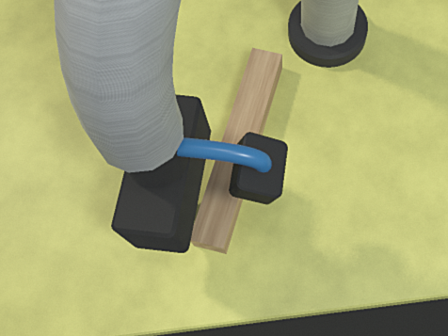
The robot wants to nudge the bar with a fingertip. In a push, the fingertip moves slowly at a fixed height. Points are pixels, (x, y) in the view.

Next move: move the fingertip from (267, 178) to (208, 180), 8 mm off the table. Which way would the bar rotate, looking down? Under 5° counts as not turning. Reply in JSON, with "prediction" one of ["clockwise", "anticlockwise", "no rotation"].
{"prediction": "clockwise"}
